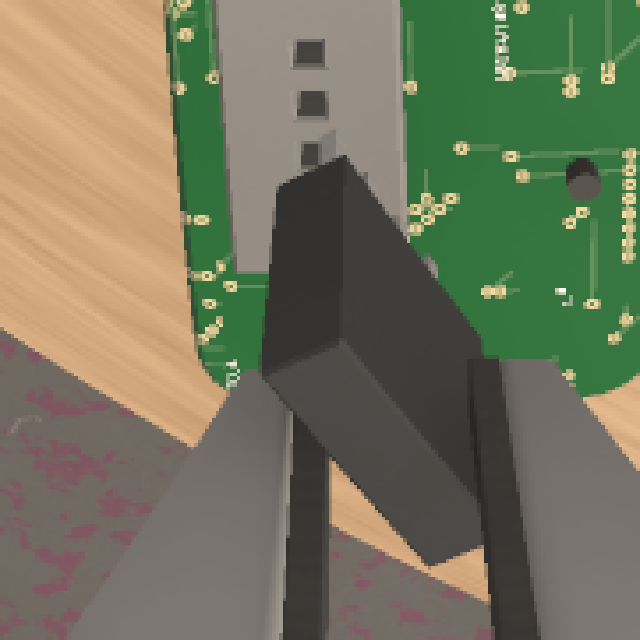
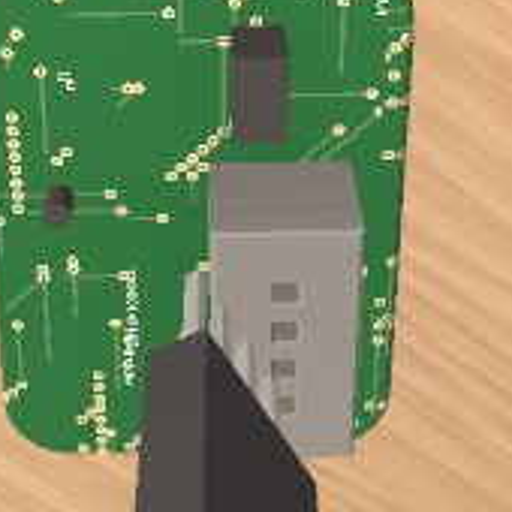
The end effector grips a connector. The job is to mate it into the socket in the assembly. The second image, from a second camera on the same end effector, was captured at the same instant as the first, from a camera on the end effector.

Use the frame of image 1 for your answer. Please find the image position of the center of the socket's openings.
(311, 131)
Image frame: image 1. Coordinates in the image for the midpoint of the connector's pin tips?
(379, 202)
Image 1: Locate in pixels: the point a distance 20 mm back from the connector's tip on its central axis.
(383, 332)
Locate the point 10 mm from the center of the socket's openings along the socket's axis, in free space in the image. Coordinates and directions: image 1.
(304, 187)
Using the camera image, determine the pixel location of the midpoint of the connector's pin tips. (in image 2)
(232, 330)
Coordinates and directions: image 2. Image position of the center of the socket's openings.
(285, 352)
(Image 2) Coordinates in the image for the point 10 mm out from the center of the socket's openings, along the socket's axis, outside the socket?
(293, 436)
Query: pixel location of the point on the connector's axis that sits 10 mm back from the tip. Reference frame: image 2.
(233, 416)
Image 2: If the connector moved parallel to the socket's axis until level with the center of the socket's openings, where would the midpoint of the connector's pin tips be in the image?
(231, 309)
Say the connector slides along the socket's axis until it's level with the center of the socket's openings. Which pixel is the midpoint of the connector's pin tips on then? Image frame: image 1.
(380, 187)
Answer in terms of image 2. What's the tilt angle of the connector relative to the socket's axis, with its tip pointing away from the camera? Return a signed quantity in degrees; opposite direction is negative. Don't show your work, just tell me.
0.1
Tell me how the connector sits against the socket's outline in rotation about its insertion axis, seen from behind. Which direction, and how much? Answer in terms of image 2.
Counterclockwise, 28.8 degrees
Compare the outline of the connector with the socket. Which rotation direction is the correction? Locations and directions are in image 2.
Clockwise
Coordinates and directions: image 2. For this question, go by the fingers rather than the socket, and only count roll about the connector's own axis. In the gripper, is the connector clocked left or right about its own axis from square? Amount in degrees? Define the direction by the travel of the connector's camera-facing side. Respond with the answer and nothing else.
28.8° left
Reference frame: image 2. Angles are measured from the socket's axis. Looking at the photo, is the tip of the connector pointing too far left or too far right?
It's pointing too far right.
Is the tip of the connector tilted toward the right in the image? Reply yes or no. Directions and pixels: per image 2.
yes
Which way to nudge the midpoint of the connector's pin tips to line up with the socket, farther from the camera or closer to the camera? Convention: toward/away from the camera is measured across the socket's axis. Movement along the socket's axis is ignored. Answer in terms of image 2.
Farther
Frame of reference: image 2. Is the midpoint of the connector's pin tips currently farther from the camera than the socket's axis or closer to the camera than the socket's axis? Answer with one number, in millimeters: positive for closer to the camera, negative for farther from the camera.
6
